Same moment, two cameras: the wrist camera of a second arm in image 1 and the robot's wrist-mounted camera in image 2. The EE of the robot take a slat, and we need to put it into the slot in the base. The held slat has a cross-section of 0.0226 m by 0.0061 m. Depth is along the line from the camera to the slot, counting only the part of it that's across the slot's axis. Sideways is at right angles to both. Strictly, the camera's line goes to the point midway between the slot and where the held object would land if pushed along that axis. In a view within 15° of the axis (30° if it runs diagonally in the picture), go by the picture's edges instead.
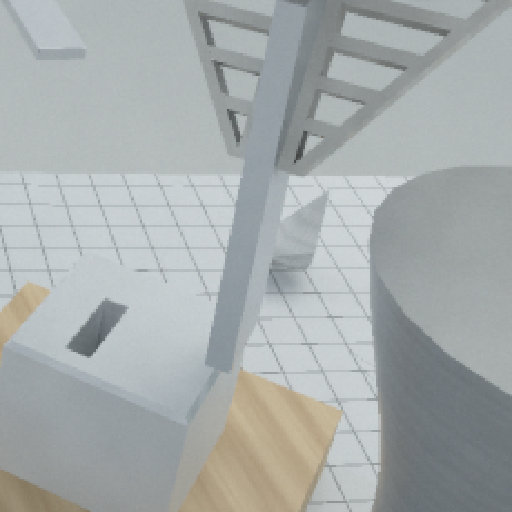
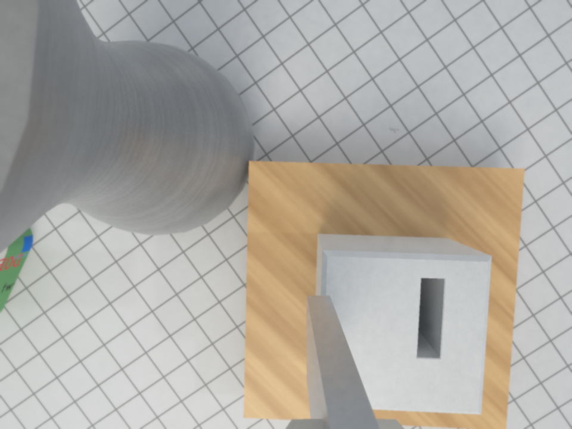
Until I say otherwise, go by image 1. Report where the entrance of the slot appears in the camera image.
(97,326)
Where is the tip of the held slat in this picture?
(232,342)
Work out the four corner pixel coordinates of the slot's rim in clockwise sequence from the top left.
(105,297), (128,307), (90,357), (65,347)
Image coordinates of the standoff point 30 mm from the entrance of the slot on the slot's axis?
(116,226)
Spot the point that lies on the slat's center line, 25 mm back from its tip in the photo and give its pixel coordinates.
(250,255)
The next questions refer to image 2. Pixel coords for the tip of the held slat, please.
(318,336)
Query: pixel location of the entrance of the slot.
(430,318)
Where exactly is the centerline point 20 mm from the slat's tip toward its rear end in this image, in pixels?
(324,369)
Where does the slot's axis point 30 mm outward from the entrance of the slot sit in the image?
(471,362)
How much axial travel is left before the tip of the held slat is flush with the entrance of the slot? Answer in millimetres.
8.1 mm
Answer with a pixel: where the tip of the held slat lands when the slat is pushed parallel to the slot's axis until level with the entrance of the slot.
(317,326)
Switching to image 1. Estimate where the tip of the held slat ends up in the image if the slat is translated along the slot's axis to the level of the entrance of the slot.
(225,368)
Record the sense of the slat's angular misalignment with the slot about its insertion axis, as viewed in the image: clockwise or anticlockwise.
anticlockwise
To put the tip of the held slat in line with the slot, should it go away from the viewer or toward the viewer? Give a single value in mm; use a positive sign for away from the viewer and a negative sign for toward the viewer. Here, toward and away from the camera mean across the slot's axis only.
+4.3
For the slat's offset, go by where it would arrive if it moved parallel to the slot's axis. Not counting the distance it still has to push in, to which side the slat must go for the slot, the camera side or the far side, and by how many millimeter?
To the far side, 4.3 mm.
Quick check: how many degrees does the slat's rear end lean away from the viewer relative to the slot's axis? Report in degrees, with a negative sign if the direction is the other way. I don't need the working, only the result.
+1
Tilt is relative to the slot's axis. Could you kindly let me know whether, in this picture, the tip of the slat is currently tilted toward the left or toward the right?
The tip is tilted toward the right.
